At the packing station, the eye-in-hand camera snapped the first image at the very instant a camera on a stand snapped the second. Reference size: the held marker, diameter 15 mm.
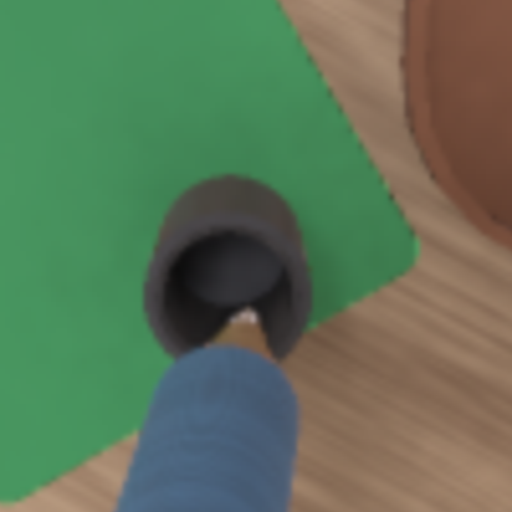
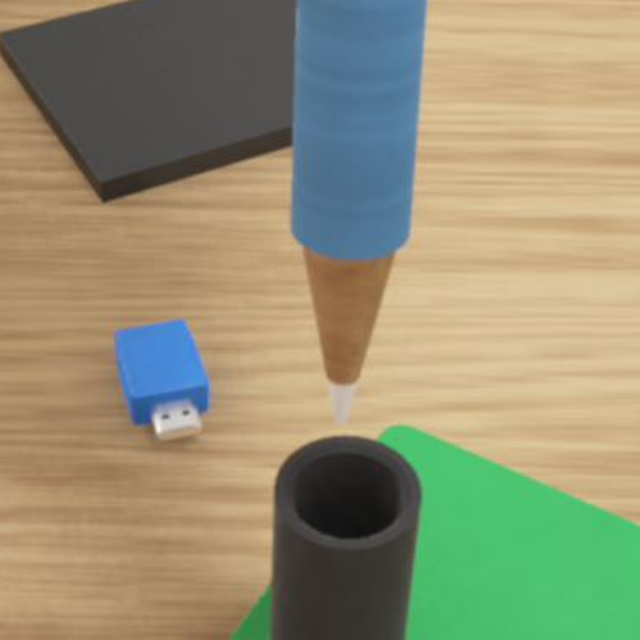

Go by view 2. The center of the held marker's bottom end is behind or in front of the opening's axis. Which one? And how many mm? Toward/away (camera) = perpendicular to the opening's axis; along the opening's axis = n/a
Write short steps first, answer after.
Leading end at (340, 420), opening at (348, 490)
Gap along the axis ≈ 16.1 mm
Pushed straight in, it lands at (335, 499)
Its miss has a component of 10.3 px toward the viewer
Scale that way ≈ 5.48 px/mm
Offset = 10.3 / 5.48 = 1.9 mm
Final answer: In front, 1.9 mm

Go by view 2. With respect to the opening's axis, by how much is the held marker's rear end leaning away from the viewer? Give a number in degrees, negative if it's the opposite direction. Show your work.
If it were straight, the held marker would be seen about 43° from end-on
It's seen about 53° from end-on
Its rear end leans 53 - 43 = 10° away from the viewer, so its leading end points toward the viewer
Final answer: +10

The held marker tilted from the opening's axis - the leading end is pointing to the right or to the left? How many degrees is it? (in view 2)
Right, 1 degree

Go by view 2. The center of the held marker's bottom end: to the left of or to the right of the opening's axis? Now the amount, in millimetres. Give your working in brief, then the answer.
Leading end at (340, 420), opening at (348, 490)
Gap along the axis ≈ 16.1 mm
Pushed straight in, it lands at (335, 499)
Its miss has a component of 12.4 px to the left
Scale that way ≈ 7.13 px/mm
Offset = 12.4 / 7.13 = 1.7 mm
Final answer: Left, 1.7 mm
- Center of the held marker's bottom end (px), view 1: (248, 316)
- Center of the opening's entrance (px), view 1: (227, 296)
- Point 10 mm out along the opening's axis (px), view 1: (227, 311)
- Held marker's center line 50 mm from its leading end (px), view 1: (205, 501)
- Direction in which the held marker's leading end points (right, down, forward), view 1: [0.00, -0.39, 0.92]
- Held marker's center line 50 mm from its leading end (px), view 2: (357, 82)
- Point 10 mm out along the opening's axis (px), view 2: (351, 442)
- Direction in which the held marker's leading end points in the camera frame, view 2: [-0.04, 0.86, 0.51]
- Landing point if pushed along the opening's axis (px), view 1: (248, 291)

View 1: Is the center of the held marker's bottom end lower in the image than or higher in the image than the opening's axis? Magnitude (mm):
Higher, 0.6 mm
